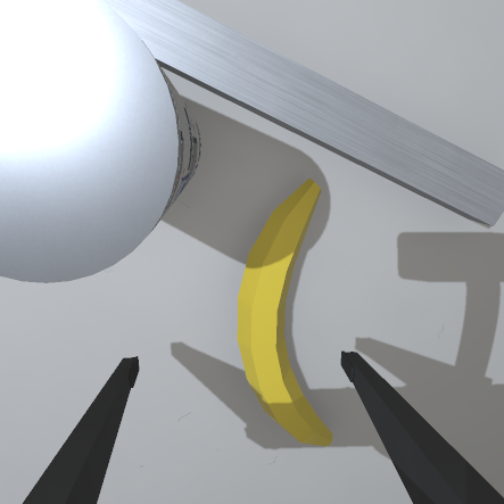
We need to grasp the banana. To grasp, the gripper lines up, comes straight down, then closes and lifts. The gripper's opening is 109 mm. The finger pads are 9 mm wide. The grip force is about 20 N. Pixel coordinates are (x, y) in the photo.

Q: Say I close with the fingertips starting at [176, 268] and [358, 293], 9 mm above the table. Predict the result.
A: It's held firmly, and lifts cleanly.
